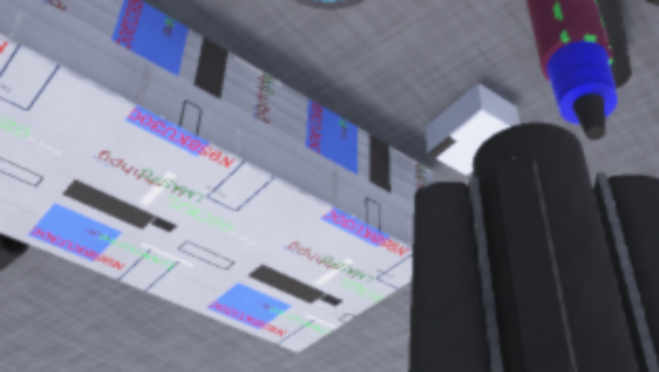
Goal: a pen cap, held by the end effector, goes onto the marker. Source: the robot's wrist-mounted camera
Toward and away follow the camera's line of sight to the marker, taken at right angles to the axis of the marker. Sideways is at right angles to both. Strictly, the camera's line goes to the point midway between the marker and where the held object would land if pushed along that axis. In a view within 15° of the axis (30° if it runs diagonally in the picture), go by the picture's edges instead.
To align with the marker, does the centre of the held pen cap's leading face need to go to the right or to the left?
right
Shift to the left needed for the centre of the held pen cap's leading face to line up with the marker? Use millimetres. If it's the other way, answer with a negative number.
-9.1
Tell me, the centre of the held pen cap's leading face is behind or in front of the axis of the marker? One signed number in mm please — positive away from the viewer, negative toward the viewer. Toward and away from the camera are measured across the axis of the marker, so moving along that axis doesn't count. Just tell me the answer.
-7.2
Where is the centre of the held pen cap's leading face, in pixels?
(526, 159)
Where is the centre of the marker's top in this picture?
(596, 133)
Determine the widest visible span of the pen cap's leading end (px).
112
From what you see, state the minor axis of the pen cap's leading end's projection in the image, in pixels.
72
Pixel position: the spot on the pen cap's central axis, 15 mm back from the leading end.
(545, 257)
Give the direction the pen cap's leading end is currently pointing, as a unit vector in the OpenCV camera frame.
[0.02, -0.75, 0.66]
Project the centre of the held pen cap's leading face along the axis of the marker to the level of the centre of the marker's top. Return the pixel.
(518, 112)
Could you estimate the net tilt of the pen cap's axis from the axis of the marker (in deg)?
0
